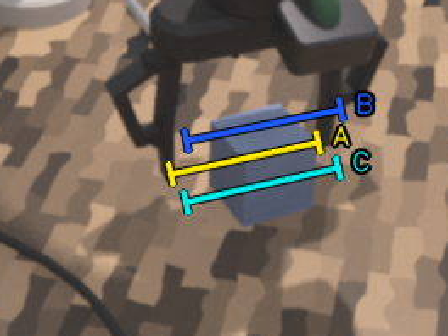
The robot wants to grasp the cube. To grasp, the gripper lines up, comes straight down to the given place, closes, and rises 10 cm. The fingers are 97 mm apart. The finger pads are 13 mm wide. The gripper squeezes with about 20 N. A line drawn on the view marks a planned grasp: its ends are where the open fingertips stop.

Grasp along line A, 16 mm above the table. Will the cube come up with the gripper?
Yes.
